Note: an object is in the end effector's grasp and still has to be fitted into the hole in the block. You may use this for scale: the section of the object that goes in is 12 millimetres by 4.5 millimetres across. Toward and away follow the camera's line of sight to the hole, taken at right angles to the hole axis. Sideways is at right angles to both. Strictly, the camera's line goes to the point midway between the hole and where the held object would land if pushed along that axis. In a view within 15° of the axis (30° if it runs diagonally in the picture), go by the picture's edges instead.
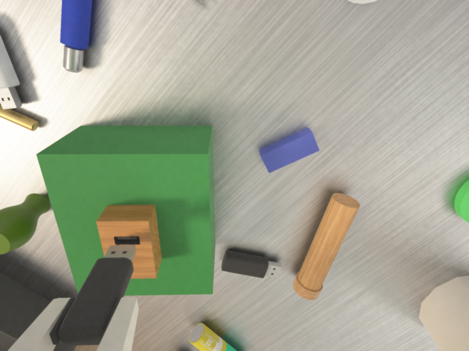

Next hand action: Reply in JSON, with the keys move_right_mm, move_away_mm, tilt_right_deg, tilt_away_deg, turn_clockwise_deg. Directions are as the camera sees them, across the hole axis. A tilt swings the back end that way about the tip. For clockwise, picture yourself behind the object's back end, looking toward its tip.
{"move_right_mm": 0.0, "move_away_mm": -0.1, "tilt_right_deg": 0, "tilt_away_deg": 0, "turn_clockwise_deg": 0}
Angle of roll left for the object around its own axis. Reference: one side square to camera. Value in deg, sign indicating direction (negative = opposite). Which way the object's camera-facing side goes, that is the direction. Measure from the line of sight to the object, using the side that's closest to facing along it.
28
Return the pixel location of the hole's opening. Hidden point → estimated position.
[127, 240]
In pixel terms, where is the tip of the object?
[123, 248]
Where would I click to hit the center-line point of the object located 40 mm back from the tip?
[89, 320]
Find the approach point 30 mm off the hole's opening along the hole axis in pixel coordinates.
[105, 286]
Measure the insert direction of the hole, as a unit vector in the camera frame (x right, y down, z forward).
[-0.03, -0.43, 0.90]
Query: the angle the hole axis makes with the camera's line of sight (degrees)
42 degrees
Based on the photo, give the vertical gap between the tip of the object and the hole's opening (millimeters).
5.8 mm
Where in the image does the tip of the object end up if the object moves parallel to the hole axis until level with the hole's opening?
[127, 240]
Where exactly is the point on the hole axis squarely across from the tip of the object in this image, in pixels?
[123, 248]
